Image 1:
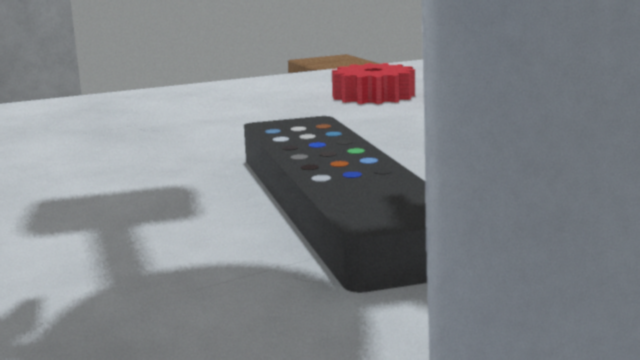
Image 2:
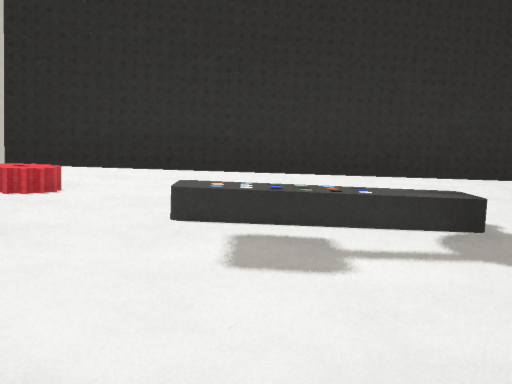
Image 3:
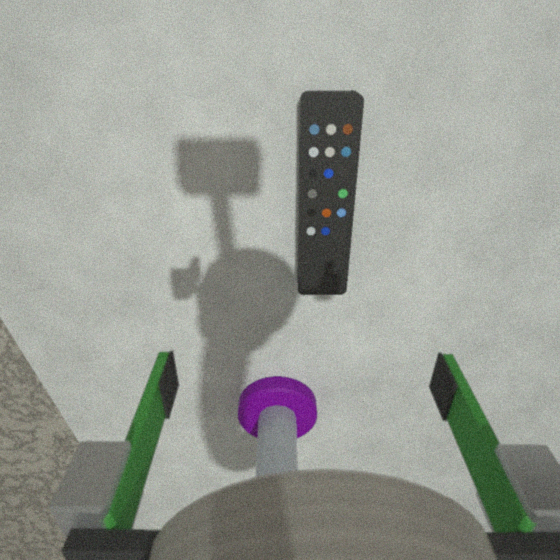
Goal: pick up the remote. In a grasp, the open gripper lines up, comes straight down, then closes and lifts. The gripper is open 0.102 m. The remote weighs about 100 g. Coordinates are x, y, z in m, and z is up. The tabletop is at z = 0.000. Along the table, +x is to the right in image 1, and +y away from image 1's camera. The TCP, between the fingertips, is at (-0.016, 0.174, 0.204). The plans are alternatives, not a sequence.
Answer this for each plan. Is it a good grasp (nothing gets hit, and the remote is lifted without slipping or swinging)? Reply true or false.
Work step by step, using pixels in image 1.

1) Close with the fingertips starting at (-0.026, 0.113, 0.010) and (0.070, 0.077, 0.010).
Open fingertips: (227, 241) and (551, 276)
Their height above the table: 0.010 m
Way in: clear.
The fingers overlap it by 0.008 m from their tips.
They meet a corner or a slope.
That's too steep for friction to hold.
Answer: false

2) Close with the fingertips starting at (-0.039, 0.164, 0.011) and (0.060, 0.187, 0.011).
Open fingertips: (206, 190) and (457, 165)
Their height above the table: 0.011 m
Way in: clear.
The fingers overlap it by 0.007 m from their tips.
Width at the pads: 0.044 m
Once gripped, the pads press on it head-on.
Weight: about 100 g
Center of mass: (337, 183), 0.001 m horizontally from the middle of where it's gripped
The pads can hold that.
Answer: true
